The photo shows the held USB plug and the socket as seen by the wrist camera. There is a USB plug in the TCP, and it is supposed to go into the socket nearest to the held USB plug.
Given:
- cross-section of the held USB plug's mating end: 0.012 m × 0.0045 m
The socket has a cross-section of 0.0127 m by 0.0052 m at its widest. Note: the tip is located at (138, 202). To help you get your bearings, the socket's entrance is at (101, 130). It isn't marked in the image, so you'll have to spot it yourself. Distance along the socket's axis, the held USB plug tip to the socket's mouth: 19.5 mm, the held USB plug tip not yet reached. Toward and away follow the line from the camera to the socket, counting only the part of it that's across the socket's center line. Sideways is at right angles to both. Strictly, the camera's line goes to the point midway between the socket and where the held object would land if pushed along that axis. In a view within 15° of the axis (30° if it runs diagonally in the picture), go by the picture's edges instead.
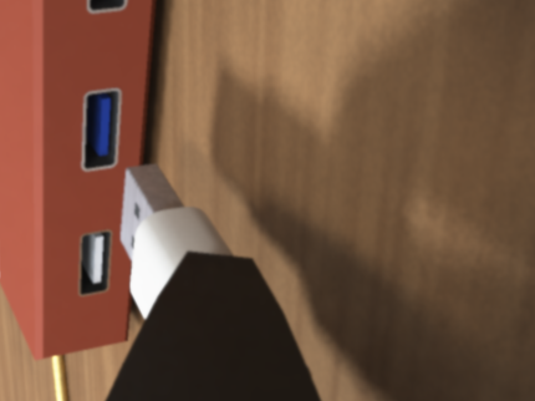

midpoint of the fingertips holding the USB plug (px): (206, 338)
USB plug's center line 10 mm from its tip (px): (162, 244)
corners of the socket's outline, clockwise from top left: (86, 94), (119, 89), (114, 164), (83, 169)
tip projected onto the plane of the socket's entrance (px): (90, 137)

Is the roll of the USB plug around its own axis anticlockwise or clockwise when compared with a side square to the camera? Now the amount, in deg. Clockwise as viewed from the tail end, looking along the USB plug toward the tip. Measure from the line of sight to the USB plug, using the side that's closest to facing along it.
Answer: 29.0° clockwise

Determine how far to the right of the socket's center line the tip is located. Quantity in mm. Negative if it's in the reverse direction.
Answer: -1.9

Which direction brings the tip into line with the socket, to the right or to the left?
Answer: right

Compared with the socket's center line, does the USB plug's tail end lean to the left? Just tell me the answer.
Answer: yes
